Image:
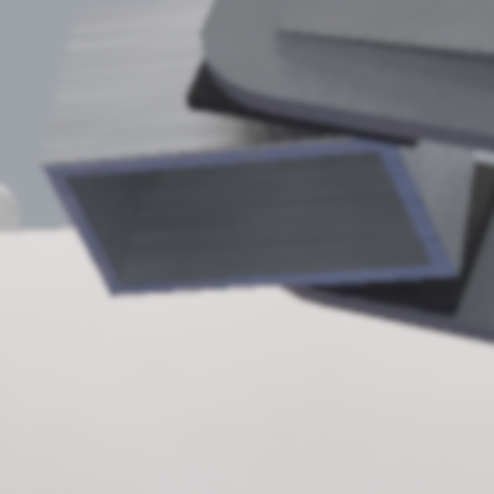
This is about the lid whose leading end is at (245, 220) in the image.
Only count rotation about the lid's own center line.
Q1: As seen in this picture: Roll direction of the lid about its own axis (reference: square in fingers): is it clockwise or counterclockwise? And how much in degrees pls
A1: counterclockwise, 9°
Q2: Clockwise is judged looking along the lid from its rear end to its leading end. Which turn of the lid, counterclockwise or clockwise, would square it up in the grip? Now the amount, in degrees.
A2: counterclockwise, 9°
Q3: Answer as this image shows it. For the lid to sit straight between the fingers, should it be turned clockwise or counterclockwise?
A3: clockwise
